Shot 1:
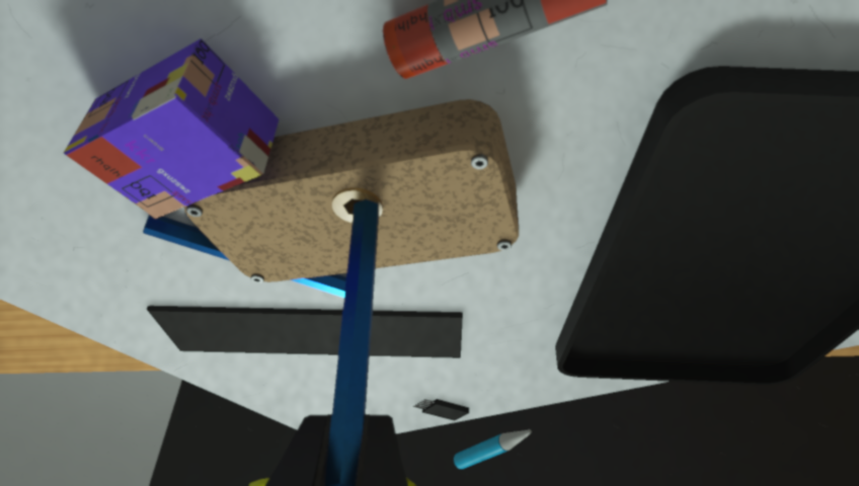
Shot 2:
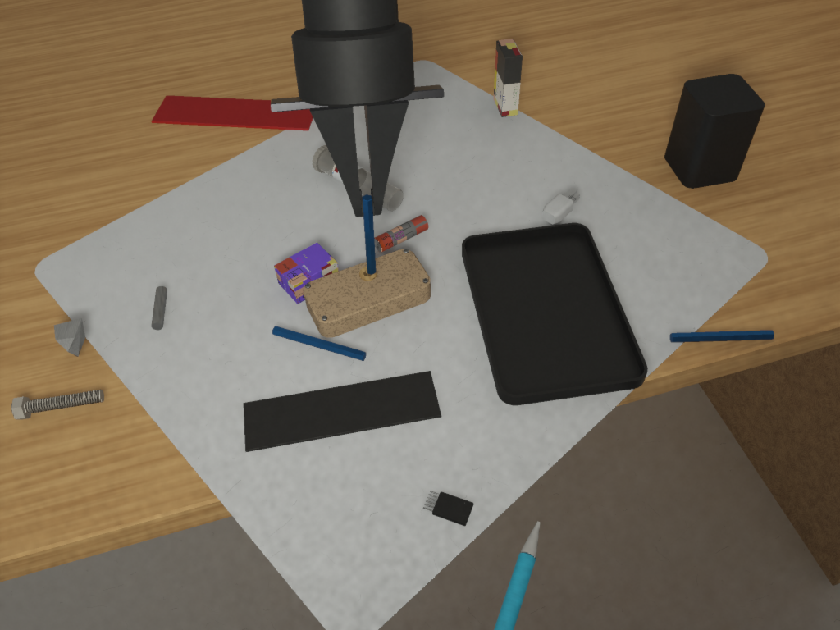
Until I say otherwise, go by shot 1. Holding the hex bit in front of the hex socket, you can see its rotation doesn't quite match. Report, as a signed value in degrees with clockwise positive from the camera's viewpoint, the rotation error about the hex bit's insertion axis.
+16 degrees
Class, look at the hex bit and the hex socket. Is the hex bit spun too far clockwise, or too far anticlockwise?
clockwise
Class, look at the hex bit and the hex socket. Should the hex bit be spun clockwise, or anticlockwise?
anticlockwise
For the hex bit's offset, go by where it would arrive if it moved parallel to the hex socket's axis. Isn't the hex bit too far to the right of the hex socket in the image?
Yes
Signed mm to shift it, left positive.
3 mm
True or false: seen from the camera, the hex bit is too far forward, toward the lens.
True
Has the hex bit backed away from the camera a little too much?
No
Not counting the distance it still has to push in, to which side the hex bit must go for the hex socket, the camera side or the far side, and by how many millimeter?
To the far side, 1 mm.
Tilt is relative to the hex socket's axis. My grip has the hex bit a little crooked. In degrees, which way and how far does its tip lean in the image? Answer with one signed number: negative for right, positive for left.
2°
